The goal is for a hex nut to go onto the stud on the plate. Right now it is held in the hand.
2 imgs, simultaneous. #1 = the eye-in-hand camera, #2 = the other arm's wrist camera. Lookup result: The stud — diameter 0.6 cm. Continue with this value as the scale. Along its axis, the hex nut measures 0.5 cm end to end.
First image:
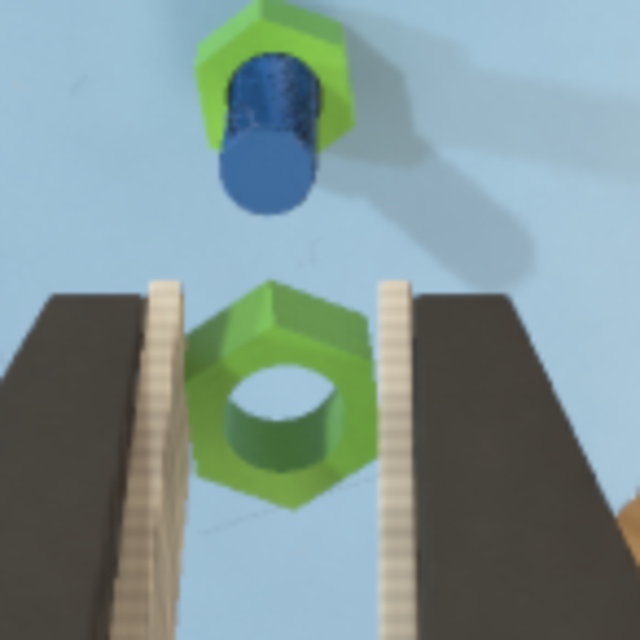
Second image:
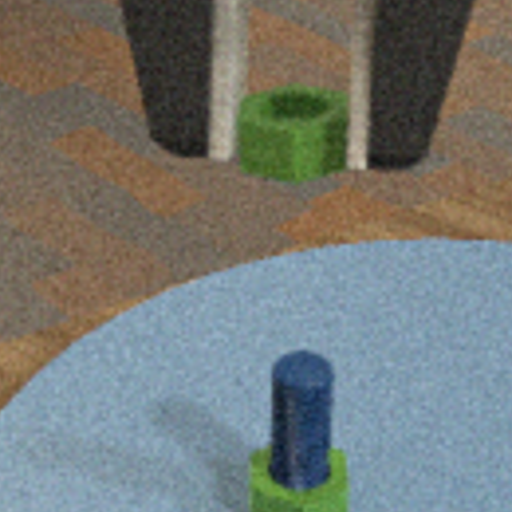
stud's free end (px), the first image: x=267, y=173
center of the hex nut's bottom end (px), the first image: x=279, y=368
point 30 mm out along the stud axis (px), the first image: x=243, y=407
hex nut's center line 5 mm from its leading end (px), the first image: x=284, y=418
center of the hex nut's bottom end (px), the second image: x=296, y=159
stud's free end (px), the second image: x=303, y=367
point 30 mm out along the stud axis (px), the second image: x=312, y=80
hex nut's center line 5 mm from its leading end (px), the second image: x=293, y=107
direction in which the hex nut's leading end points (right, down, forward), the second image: [0.08, 0.84, 0.54]
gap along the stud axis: 20.9 mm
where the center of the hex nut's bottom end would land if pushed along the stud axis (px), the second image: x=291, y=351
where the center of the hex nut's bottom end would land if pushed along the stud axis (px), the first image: x=291, y=210
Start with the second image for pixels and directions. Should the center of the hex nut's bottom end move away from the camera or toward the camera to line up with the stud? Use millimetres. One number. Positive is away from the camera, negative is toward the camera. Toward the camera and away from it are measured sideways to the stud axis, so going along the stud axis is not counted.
-2.6
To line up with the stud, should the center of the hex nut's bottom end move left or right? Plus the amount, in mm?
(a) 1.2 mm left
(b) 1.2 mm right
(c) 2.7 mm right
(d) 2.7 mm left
b
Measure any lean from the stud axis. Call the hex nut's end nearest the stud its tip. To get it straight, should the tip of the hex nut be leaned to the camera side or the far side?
Lean it 4.1° to the far side.
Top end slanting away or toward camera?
away
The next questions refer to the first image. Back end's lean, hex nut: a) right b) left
a
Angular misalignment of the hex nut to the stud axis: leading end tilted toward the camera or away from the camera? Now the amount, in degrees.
toward, 3.3°
